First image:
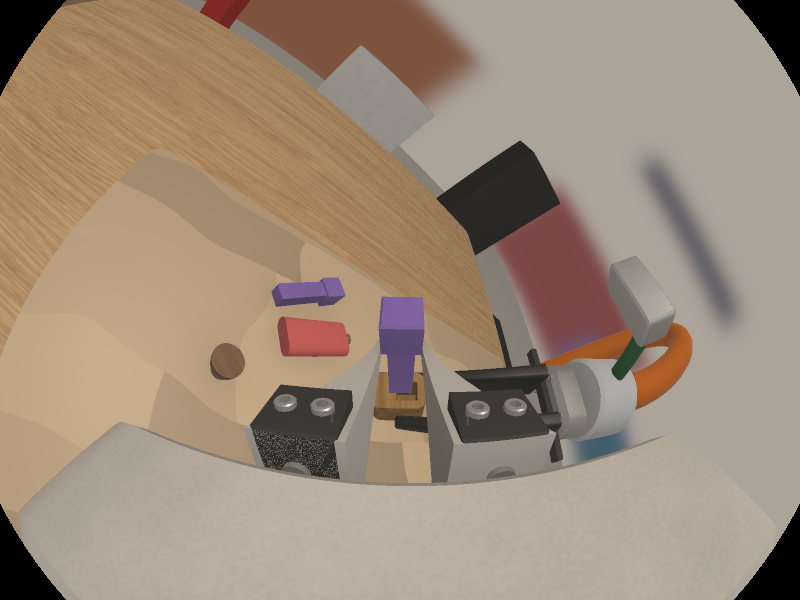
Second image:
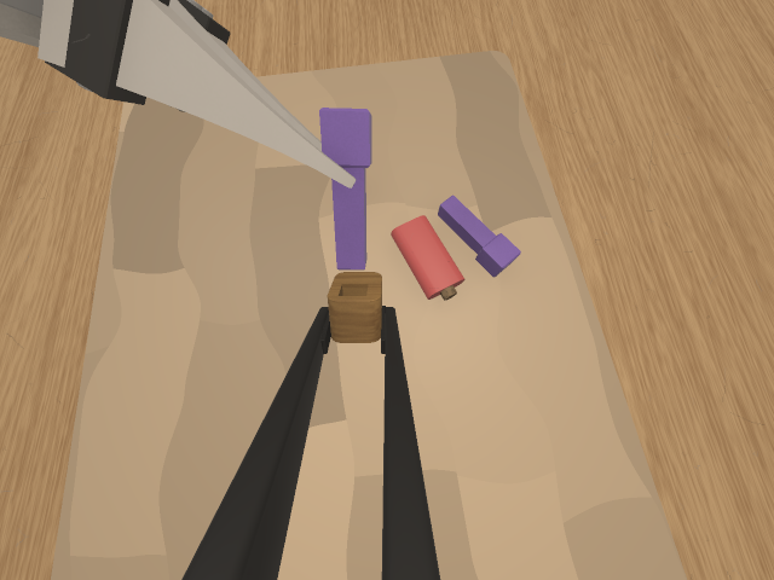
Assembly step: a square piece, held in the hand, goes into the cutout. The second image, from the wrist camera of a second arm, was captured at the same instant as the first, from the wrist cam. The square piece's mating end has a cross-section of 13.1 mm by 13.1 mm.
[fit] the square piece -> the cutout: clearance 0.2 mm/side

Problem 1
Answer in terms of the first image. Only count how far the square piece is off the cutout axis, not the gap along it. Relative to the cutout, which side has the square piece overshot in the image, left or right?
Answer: Left
